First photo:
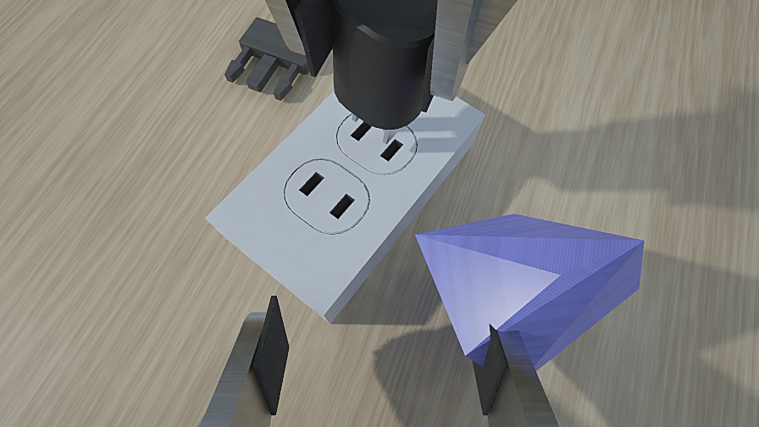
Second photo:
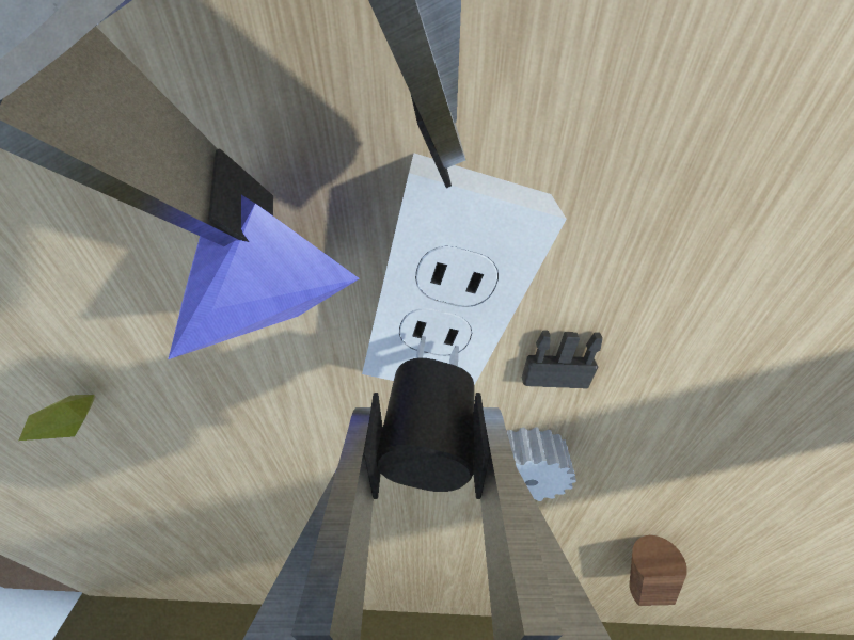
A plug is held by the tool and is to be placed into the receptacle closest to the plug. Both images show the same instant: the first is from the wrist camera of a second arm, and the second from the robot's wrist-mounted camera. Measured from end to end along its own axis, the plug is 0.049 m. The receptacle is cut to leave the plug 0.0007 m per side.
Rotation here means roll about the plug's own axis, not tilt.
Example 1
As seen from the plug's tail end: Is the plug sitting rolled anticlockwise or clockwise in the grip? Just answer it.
clockwise
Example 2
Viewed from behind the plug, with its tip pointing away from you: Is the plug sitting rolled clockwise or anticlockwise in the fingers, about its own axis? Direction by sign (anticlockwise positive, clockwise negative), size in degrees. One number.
-16
